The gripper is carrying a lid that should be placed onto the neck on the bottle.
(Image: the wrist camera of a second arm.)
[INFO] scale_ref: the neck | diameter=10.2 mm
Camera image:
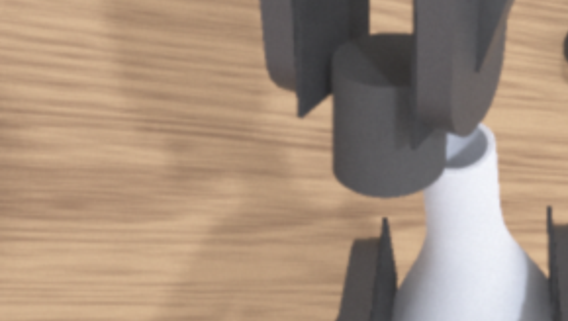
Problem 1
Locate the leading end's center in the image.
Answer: (389, 164)
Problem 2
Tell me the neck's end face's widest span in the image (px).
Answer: 78
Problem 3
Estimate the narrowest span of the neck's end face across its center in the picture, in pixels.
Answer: 56
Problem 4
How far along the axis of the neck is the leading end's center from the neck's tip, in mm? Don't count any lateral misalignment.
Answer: 1.8 mm
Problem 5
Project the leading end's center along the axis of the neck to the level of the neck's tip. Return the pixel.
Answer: (391, 174)
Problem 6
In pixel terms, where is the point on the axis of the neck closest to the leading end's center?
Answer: (455, 135)
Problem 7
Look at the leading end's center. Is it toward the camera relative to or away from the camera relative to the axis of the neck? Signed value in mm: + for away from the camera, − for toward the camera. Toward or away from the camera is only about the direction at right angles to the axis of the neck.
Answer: -3.1
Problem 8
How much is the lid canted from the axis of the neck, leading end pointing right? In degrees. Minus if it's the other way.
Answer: -8
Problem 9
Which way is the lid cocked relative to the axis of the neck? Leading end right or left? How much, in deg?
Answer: 8° left
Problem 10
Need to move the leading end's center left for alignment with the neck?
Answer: no
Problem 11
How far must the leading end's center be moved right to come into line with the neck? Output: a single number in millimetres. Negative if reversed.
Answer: 8.7
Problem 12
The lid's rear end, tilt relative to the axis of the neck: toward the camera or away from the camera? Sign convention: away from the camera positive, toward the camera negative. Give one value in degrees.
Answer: 11
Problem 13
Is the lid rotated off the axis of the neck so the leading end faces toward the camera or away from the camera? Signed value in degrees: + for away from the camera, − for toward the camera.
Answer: -11
